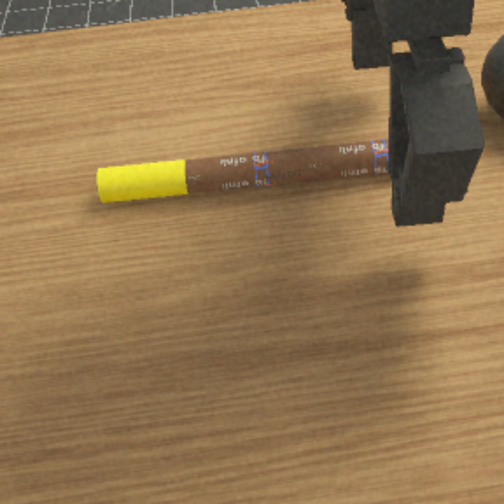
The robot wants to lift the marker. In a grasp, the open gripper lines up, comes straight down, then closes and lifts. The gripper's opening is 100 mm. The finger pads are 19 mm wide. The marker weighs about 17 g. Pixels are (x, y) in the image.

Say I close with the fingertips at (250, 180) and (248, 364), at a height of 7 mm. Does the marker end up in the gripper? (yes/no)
no
